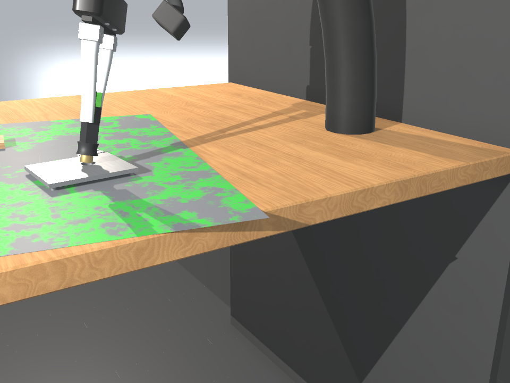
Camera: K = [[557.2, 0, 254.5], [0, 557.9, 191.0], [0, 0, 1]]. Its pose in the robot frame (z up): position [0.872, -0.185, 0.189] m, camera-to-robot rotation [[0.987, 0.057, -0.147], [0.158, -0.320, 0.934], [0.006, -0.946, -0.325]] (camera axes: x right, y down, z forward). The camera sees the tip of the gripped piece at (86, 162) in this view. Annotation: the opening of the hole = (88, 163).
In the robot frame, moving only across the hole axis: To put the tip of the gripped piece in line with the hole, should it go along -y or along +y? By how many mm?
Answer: Unclear from this view: somewhere between 2.0 mm -y and 8.0 mm +y. I'd look again from closer, or from another side.
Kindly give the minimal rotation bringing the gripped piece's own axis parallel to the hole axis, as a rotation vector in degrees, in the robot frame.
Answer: [14, -5, 0]
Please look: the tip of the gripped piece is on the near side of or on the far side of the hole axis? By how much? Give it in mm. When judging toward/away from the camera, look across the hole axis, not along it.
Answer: Unclear from this view: somewhere between 21.0 mm to the near side and 2.0 mm to the near side. I'd look again from closer, or from another side.
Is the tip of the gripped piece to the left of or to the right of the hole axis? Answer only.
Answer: Left
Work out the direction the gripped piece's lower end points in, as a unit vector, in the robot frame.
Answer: [-0.09, -0.24, -0.97]
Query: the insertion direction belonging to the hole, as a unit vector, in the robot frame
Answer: [0.00, 0.00, -1.00]
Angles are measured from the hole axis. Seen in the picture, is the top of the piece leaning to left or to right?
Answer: right
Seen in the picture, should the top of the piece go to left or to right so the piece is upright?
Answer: left
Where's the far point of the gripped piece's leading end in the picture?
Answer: (86, 161)
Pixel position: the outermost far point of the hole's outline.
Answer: (87, 161)
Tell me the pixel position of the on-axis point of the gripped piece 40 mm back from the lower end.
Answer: (89, 127)
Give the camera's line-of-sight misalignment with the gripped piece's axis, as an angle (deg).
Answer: 85 deg
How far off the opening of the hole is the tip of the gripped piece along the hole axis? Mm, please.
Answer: 2.8 mm
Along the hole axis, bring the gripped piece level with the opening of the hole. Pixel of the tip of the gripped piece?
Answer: (86, 164)
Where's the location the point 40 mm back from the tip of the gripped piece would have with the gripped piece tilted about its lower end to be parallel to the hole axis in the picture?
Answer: (82, 127)
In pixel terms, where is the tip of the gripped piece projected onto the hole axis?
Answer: (87, 160)
